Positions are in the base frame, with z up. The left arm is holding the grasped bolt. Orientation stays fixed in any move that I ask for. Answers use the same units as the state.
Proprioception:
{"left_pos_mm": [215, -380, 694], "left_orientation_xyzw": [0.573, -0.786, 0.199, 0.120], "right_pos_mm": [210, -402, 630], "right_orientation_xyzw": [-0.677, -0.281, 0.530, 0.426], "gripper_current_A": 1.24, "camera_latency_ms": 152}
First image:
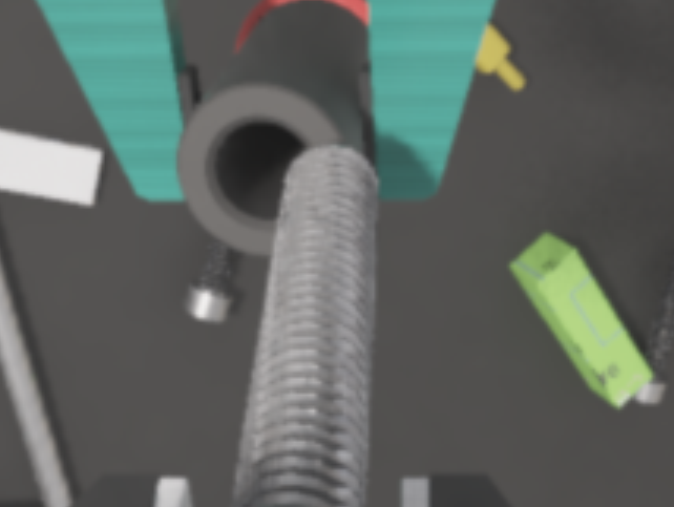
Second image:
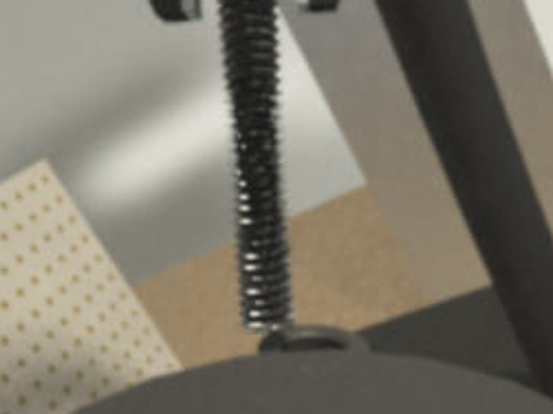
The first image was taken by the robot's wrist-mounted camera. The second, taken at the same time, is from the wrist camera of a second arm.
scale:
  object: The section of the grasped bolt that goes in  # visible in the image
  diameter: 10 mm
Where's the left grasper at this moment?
[215, -380, 694]

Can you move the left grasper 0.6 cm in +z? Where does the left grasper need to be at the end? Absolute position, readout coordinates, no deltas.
[215, -380, 700]

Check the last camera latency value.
152 ms
